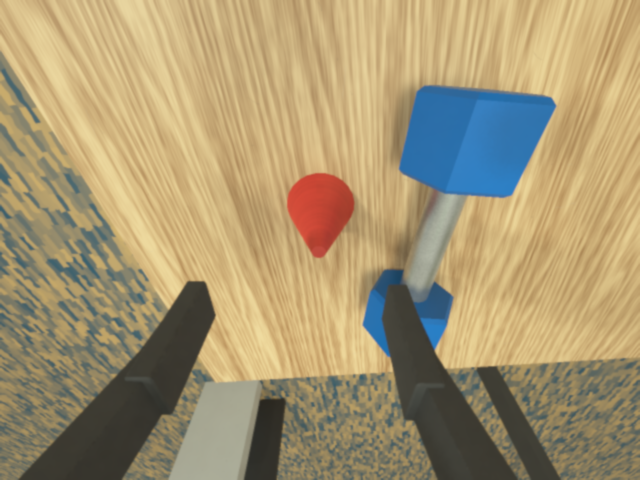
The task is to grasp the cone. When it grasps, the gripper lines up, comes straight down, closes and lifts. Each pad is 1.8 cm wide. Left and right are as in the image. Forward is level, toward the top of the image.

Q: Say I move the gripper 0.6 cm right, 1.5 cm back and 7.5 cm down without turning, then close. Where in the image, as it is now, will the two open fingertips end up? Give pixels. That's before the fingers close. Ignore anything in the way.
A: (265, 234) and (369, 236)

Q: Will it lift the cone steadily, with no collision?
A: Yes.
